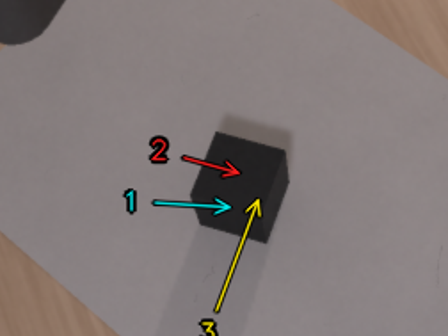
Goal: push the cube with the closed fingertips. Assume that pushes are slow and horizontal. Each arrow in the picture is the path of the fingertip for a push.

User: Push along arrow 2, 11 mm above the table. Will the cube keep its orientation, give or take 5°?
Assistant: No.
